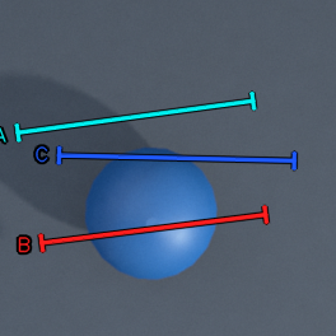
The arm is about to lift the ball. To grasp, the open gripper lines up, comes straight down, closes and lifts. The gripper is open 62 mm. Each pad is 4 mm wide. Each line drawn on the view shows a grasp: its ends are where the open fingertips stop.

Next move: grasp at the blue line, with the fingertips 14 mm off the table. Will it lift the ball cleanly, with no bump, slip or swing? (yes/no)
no
